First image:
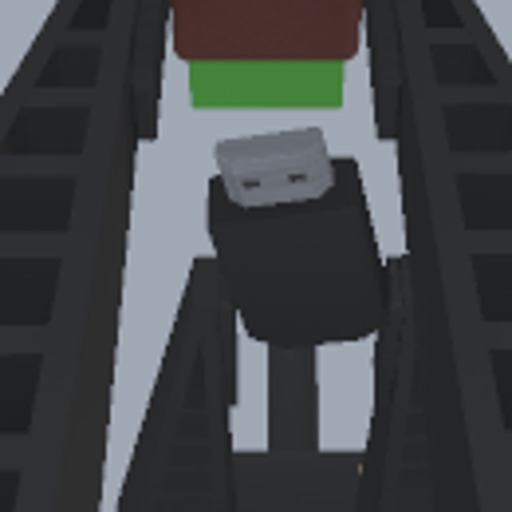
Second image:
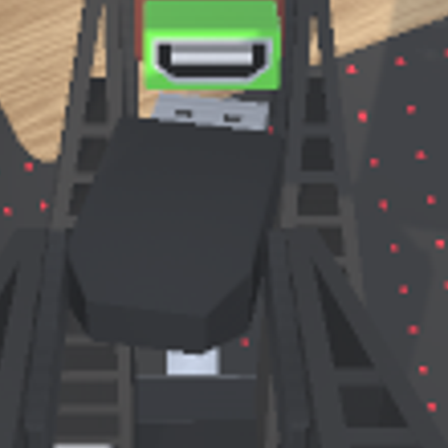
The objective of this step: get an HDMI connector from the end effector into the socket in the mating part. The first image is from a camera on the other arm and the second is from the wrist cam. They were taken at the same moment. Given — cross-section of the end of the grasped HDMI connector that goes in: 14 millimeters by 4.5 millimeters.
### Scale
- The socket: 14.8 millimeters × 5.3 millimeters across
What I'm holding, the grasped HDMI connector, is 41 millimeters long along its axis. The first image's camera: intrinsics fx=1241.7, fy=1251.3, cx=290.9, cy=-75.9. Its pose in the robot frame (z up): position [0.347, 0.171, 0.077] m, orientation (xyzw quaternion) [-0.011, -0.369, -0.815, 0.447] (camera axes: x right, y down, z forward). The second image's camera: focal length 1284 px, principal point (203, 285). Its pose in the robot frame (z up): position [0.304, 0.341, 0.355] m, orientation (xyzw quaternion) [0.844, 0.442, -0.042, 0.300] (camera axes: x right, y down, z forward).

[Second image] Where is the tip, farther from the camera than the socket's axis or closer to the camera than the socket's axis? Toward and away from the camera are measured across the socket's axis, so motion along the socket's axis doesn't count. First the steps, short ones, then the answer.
Tip at (213, 111), socket at (212, 60)
Gap along the axis ≈ 11.5 mm
Pushed straight in, it lands at (211, 71)
Its miss has a component of 11.1 px farther from the camera
Scale that way ≈ 6.74 px/mm
Offset = 11.1 / 6.74 = 1.6 mm
Answer: Farther
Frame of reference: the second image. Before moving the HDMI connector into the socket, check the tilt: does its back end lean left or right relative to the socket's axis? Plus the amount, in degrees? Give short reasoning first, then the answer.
Tip at (213, 111)
30 mm back along its center line: (166, 263)
If it were straight, that would be at (222, 241)
The difference has a component of 58.6 px left
At about 9.05 px/mm, that's 58.6 / 9.05 = 6.5 mm
Its back end leans asin(6.5 / 30) = 13° that way, so its tip points right
Answer: 13° left
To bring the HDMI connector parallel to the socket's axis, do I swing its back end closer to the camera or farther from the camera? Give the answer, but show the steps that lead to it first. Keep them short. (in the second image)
Tip at (213, 111)
30 mm back along its center line: (166, 263)
If it were straight, that would be at (222, 241)
The difference has a component of 22.9 px farther from the camera
At about 7.5 px/mm, that's 22.9 / 7.5 = 3.1 mm
Its back end leans asin(3.1 / 30) = 6° that way, so its tip points closer to the camera
Answer: Closer
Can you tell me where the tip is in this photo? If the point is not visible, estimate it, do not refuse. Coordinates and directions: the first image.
(267, 145)
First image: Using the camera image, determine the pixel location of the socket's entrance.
(266, 79)
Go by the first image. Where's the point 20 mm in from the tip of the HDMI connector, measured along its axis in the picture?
(297, 241)
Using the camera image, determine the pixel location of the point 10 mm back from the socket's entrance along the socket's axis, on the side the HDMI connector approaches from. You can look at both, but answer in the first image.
(266, 127)
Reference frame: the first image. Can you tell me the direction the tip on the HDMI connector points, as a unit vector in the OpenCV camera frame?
[-0.20, -0.77, -0.61]
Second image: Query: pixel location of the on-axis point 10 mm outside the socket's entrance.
(214, 94)
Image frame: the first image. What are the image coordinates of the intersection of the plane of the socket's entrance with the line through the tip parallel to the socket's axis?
(267, 90)
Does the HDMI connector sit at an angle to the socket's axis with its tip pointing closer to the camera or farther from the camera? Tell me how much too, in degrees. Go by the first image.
7° farther
